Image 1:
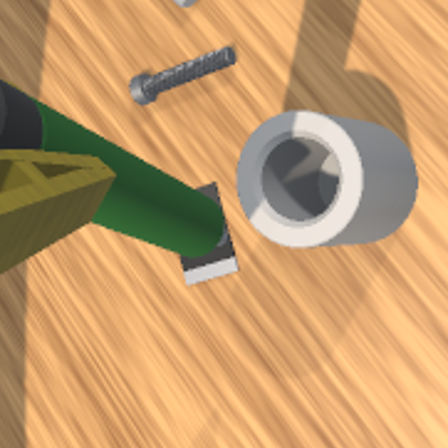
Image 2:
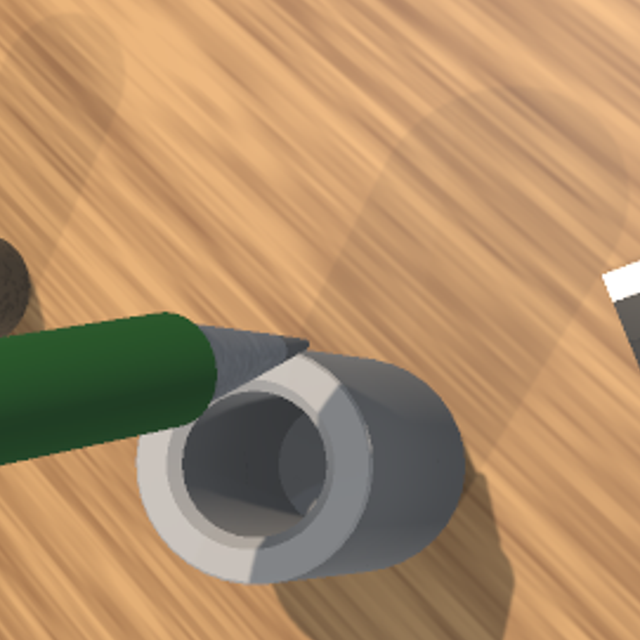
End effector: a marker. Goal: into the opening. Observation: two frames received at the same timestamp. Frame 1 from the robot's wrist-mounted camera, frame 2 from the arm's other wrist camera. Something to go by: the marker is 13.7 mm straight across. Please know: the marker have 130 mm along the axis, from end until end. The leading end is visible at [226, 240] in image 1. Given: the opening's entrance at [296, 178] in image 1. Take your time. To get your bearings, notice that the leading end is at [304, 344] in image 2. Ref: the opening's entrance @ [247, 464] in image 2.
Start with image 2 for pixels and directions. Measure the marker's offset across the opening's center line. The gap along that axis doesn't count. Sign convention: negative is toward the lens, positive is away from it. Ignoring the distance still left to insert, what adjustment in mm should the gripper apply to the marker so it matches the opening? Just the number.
10.7
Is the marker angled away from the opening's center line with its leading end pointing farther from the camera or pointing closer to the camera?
closer
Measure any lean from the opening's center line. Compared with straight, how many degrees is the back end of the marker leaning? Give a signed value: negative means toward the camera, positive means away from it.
+12°
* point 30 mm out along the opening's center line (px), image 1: [236, 175]
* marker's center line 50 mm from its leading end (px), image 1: [158, 209]
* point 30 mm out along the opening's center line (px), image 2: [145, 463]
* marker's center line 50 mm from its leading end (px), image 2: [29, 395]
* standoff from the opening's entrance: 11.3 mm
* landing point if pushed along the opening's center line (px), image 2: [338, 349]
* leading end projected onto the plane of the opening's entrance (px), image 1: [248, 239]
